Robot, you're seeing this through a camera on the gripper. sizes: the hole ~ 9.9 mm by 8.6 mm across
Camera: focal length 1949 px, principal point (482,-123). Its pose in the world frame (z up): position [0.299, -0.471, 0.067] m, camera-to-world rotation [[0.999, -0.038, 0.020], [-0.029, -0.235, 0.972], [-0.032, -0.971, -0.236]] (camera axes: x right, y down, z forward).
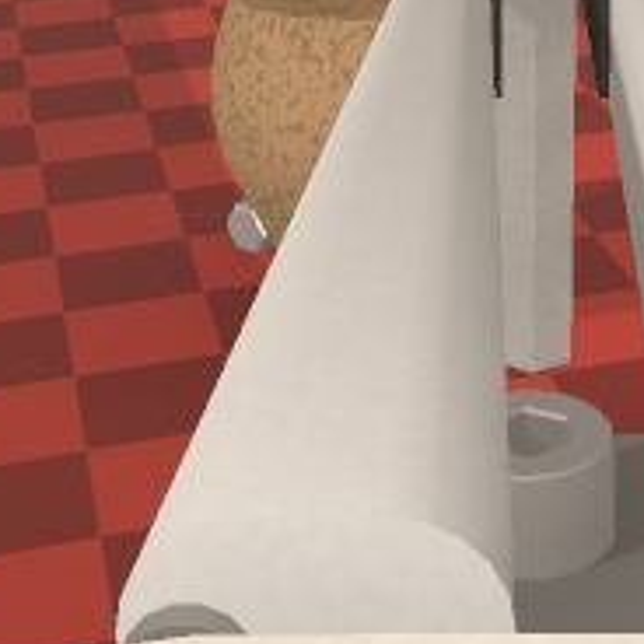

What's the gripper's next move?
Swing the gripped part's top 3° farther from the camera, pivoting on its leading end. Move the gripped part 0.8 mm left and 3.2 mm farther from the camera. Then guide it straight in.
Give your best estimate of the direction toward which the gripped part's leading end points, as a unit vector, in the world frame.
[-0.03, 0.05, -1.00]
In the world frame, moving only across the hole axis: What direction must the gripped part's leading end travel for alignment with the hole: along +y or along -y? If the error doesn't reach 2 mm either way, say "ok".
+y
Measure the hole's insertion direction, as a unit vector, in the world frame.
[0.00, 0.00, -1.00]
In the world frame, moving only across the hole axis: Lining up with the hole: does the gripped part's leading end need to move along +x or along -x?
-x
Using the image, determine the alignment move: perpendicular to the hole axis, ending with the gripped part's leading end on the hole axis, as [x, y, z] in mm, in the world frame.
[-0.7, 3.2, 0.0]
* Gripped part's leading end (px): (531,353)
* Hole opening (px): (526,431)
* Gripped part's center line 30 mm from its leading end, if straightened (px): (524,83)
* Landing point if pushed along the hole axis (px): (534,446)
